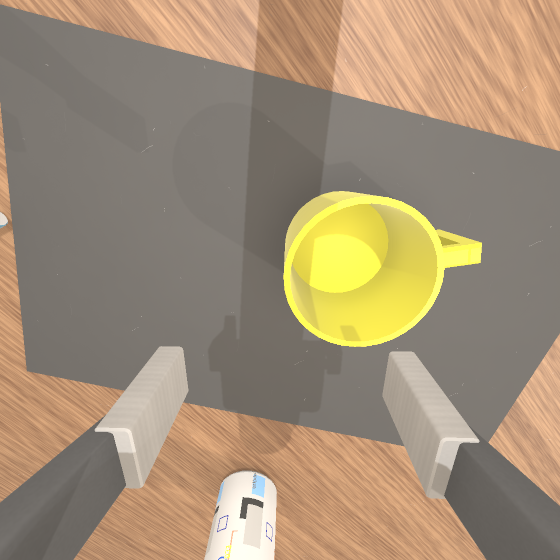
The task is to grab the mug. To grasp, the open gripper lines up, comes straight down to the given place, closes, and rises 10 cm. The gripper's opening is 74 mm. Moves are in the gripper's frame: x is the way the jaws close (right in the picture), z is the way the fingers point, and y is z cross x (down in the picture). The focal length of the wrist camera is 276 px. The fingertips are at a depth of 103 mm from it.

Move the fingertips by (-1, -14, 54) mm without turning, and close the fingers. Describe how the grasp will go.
The fingers miss it, and close on air.

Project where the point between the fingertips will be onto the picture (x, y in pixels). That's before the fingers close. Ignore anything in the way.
(284, 286)
